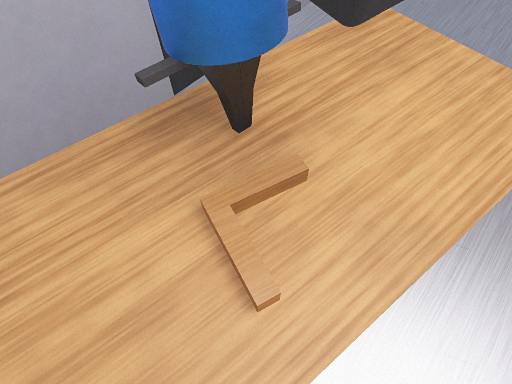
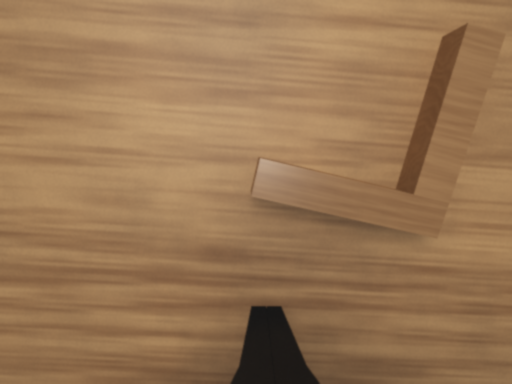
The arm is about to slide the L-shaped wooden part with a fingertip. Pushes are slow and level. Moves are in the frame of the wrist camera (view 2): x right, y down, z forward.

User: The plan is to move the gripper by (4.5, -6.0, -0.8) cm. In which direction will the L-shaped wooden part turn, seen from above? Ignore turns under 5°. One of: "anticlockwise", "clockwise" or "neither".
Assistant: neither

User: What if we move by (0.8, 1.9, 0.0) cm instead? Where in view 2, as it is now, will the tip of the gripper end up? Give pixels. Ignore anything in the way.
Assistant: (283, 354)

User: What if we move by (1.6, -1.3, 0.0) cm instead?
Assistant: (302, 283)

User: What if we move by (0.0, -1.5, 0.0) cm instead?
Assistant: (265, 279)
